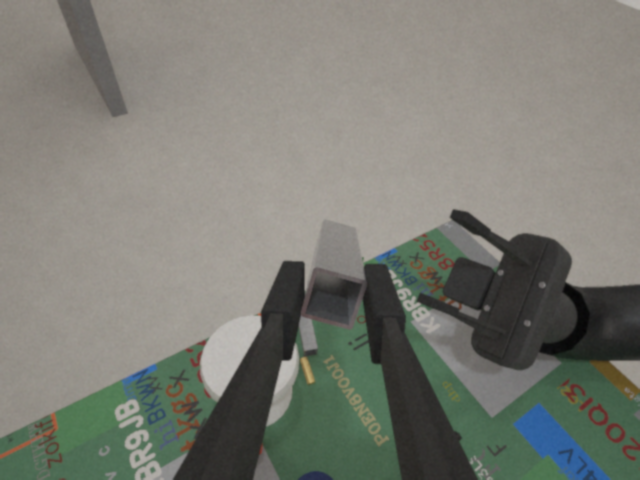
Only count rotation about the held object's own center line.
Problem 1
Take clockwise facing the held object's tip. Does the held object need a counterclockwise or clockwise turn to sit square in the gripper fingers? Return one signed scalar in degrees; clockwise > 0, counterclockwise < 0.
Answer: +14.0

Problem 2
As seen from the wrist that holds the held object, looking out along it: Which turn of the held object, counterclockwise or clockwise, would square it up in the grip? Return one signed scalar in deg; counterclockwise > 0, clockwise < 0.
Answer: +14.0

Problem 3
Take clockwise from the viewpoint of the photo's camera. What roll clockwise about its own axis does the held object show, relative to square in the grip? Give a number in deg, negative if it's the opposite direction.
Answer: +14.0
